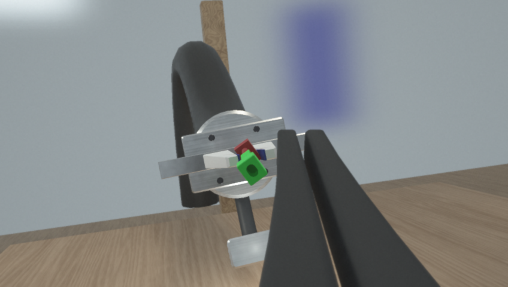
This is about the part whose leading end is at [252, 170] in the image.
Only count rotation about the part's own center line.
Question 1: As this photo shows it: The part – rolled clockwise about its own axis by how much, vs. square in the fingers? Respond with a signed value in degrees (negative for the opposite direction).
-26

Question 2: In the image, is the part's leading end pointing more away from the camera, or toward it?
Toward

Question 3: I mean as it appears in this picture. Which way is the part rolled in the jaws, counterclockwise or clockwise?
Counterclockwise

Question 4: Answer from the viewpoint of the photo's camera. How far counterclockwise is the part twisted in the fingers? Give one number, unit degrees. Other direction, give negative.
26

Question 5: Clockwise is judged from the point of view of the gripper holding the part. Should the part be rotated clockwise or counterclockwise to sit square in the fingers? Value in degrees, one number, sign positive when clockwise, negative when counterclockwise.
-26
